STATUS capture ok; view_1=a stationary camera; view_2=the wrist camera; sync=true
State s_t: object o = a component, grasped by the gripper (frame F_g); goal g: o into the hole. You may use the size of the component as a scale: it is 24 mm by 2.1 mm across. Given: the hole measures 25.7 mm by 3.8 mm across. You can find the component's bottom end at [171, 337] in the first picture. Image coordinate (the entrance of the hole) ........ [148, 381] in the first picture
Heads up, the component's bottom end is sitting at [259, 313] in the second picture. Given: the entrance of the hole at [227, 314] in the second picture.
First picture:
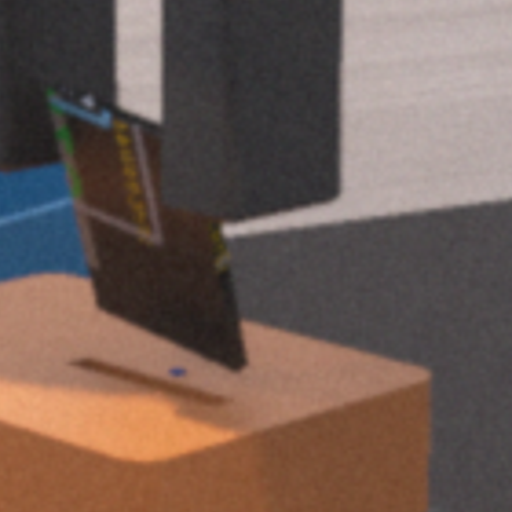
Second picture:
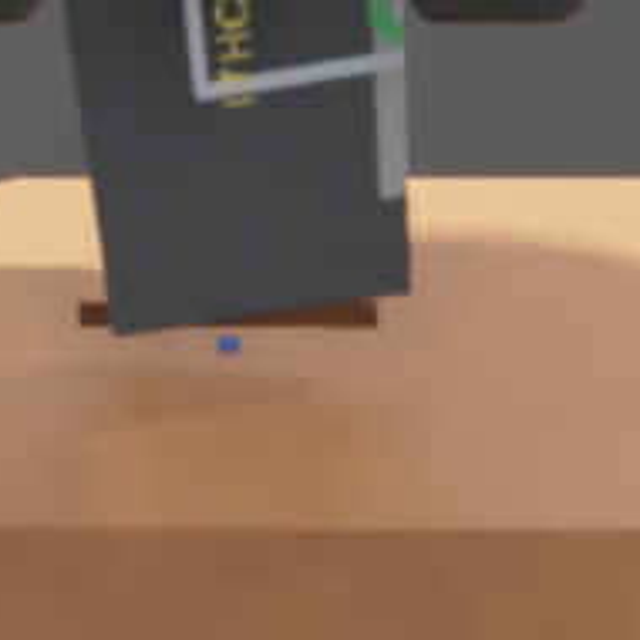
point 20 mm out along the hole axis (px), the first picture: [147, 217]
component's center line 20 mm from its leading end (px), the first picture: [143, 201]
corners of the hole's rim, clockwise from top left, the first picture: [64, 363], [88, 357], [236, 400], [212, 407]
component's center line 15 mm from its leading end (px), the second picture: [240, 100]
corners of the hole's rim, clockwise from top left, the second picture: [78, 301], [376, 301], [379, 327], [76, 327]
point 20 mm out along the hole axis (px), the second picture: [240, 62]
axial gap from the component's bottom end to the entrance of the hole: 0.0038 m
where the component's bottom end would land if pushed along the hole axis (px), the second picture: [256, 355]
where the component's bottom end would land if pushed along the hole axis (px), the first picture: [172, 367]

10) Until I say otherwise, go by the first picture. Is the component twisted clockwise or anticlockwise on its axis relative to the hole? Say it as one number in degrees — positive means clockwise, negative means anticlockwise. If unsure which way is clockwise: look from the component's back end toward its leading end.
0

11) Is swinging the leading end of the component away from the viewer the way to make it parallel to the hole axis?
no

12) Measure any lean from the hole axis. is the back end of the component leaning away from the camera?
no

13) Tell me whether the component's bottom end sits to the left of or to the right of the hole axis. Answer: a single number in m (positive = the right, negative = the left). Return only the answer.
0.0028

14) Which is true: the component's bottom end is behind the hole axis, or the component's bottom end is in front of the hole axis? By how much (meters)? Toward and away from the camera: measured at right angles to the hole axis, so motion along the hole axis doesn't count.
0.0058 m behind

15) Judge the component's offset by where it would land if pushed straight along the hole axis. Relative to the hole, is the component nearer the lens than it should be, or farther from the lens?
Farther

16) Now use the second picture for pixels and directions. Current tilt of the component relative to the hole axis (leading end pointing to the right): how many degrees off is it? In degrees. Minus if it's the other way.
10

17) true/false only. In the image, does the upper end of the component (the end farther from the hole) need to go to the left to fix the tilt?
false
